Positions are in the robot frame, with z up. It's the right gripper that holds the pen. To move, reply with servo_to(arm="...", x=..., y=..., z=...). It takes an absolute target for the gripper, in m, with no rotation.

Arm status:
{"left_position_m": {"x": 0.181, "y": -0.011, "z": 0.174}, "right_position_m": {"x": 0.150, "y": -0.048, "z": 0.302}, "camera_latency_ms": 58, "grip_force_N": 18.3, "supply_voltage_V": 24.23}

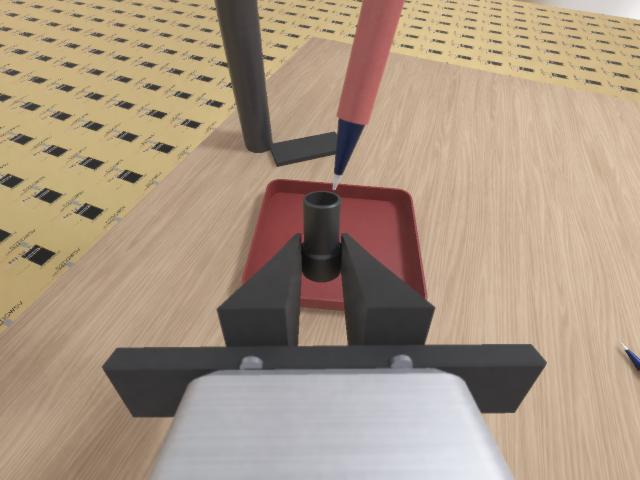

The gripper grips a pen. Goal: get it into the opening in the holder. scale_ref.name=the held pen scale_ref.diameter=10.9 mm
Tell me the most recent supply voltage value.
24.23 V
